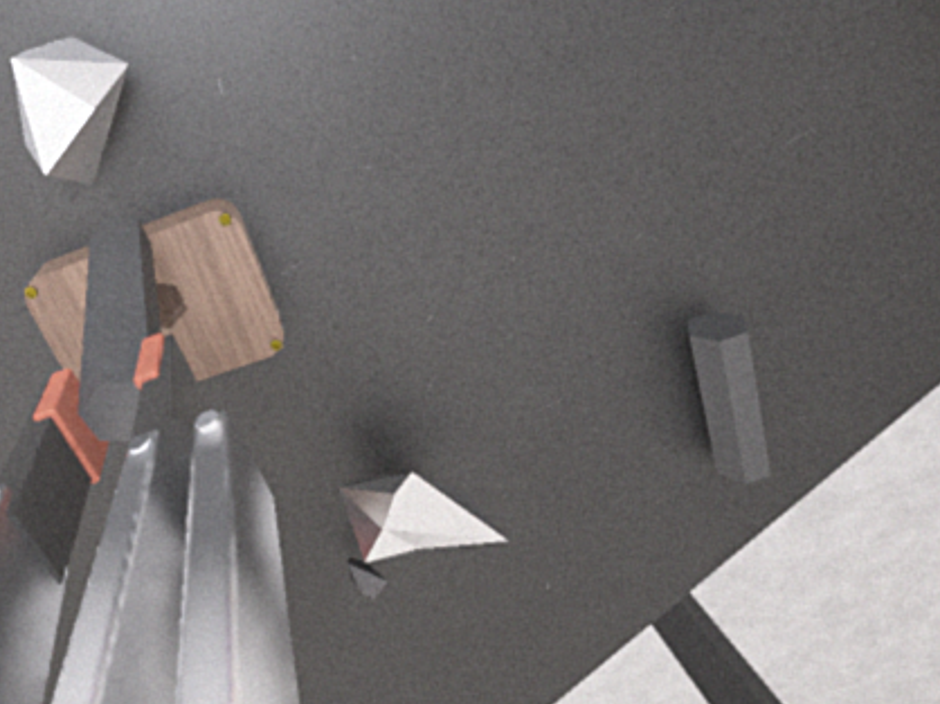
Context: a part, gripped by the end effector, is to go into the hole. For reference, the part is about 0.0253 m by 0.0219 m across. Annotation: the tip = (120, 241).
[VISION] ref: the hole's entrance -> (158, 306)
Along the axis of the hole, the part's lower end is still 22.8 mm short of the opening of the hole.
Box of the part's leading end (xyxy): [91, 217, 150, 264]
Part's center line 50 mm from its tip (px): (122, 313)
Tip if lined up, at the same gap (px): (154, 329)
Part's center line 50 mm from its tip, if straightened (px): (97, 292)
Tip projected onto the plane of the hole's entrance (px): (128, 224)

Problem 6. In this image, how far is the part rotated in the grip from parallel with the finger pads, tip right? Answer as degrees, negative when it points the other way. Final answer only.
-4

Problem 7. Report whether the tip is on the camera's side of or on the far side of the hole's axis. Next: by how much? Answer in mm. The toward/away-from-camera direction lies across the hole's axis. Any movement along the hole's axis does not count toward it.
Camera's side, 35 mm

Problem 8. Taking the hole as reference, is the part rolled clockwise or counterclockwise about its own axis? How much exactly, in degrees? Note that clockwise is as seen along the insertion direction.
Counterclockwise, 2 deg

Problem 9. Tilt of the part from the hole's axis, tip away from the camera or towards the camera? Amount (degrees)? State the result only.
Towards, 7 deg

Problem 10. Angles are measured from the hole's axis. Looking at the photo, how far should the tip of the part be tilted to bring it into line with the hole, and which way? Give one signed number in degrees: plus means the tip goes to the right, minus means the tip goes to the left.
11°

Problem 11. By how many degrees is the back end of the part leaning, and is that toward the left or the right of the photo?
11°, toward the right.
